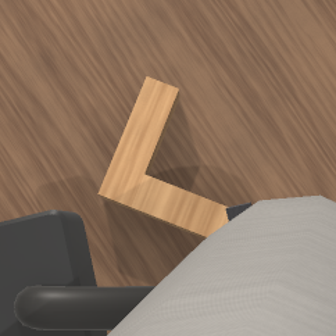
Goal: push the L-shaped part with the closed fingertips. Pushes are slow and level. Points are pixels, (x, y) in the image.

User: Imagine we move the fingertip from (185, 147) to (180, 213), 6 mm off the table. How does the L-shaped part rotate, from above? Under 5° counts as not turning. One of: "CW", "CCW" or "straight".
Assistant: CW
